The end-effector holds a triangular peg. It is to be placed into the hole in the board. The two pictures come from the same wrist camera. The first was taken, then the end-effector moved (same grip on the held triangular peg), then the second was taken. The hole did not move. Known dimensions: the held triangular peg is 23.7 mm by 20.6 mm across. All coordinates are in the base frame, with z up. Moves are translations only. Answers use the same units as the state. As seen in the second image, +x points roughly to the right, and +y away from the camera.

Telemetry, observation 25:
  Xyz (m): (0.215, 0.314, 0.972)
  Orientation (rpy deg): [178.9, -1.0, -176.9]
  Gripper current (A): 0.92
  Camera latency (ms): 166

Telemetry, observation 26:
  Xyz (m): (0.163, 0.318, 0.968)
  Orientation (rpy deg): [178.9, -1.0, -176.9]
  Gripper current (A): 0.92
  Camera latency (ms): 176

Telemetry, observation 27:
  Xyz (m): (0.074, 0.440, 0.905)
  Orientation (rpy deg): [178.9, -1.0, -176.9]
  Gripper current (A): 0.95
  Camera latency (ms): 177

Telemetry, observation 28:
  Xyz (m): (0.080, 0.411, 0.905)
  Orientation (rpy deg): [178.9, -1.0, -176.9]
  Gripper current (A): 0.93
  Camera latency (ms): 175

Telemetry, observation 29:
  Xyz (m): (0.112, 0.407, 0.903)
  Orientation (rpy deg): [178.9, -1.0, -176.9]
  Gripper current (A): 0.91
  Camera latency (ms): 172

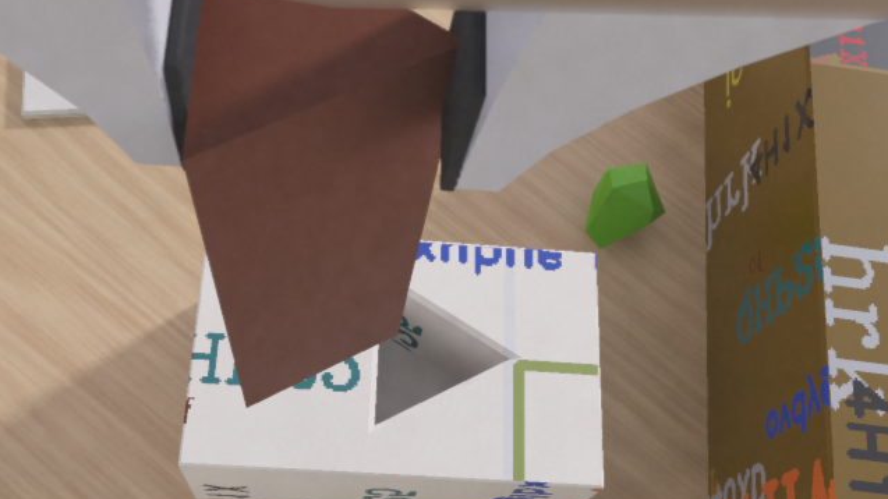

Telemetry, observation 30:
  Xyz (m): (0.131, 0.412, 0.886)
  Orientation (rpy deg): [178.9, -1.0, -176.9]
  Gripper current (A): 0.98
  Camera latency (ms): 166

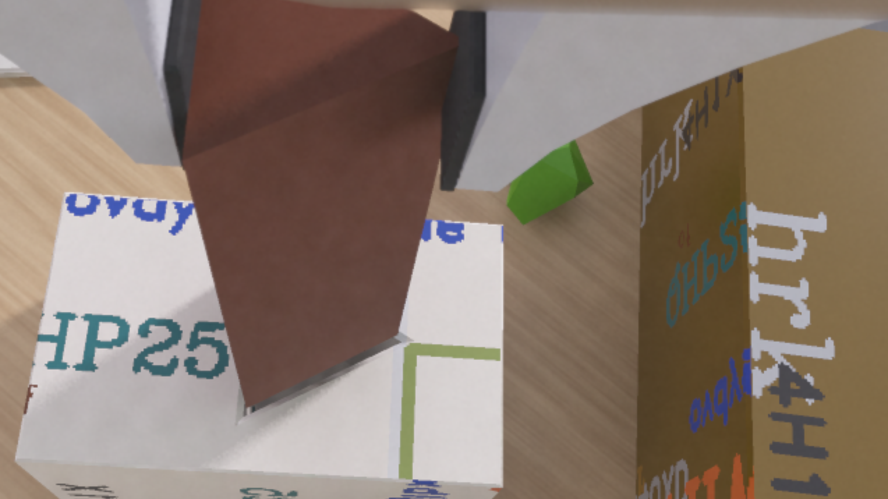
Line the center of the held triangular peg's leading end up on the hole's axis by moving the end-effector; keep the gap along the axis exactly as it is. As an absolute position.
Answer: (0.131, 0.412, 0.886)

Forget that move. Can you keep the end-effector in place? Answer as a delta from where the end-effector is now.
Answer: (0.000, 0.000, 0.000)
